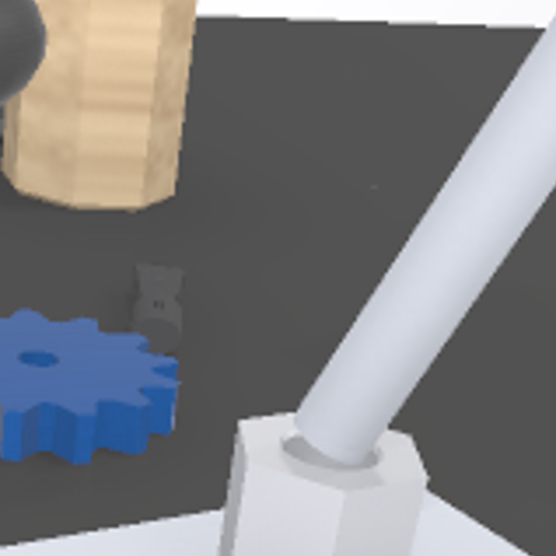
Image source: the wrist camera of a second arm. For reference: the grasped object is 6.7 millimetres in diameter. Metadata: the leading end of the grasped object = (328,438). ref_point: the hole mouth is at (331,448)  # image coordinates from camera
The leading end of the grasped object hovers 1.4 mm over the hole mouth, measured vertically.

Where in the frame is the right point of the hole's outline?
(379,456)
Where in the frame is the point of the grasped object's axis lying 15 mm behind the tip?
(434,280)
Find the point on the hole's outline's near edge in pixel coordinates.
(327,466)
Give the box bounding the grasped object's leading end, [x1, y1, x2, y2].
[293, 412, 363, 464]
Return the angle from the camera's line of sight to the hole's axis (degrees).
68 degrees
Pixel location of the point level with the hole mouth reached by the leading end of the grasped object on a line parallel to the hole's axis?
(325,453)
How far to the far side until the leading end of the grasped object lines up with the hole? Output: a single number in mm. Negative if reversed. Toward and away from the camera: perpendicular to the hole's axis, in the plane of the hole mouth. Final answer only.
1.4
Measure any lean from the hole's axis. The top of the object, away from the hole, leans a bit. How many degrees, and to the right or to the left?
22° to the right
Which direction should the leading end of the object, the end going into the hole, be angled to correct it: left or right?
right
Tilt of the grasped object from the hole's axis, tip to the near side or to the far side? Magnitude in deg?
Far side, 1 degree
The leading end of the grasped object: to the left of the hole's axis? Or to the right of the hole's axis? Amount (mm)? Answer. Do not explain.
Left, 0.4 mm
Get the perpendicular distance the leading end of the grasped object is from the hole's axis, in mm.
1.5 mm
